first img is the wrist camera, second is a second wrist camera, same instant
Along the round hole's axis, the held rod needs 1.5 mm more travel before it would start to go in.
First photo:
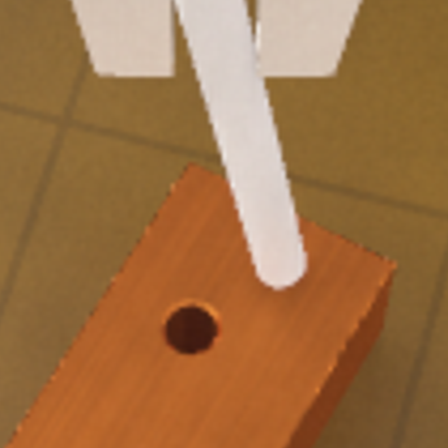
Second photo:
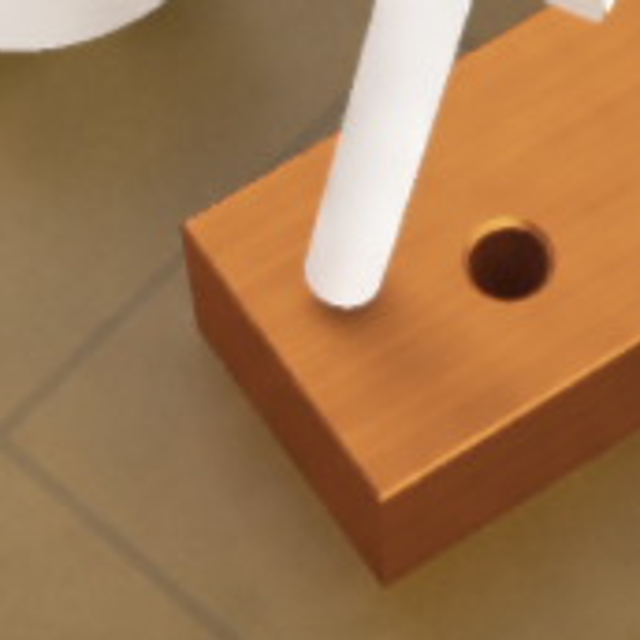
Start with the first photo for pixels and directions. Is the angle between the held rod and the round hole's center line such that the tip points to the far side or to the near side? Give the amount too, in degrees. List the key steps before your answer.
Tip at (280, 263)
30 mm back along its center line: (245, 130)
If it were straight, that would be at (294, 98)
The difference has a component of 30.7 px to the near side
At about 9.54 px/mm, that's 30.7 / 9.54 = 3.2 mm
Its upper end leans asin(3.2 / 30) = 6° that way, so its tip points to the far side
Answer: far side, 6 deg
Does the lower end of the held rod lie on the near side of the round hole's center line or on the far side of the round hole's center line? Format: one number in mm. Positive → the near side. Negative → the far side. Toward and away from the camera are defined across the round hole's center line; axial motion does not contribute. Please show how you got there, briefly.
The first photo: tip at (280, 263), round hole at (191, 327)
The second photo: tip at (343, 271), round hole at (508, 259)
Let g be the gap along the axis, d the offset away from the first photo's camera, and s the offset to the right in the first photo
s ≈ 9.3 mm
In the first photo it looks 6.6 mm out along the axis: 0.46 g + 0.89 d - 0.04 s = 6.6
In the second photo it looks -1.3 mm out along the axis: 0.49 g - 0.79 d + 0.38 s = -1.3
Solving: g = 1.5 mm, d = 7.1 mm
Answer: -7.1
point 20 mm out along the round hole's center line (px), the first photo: (190, 229)
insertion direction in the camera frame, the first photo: [0.02, 0.27, 0.96]
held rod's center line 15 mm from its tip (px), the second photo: (378, 153)
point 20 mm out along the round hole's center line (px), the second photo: (516, 101)
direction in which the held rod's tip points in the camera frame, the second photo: [-0.17, 0.29, 0.94]
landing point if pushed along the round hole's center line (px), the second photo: (343, 282)
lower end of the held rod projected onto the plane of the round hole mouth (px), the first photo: (280, 270)
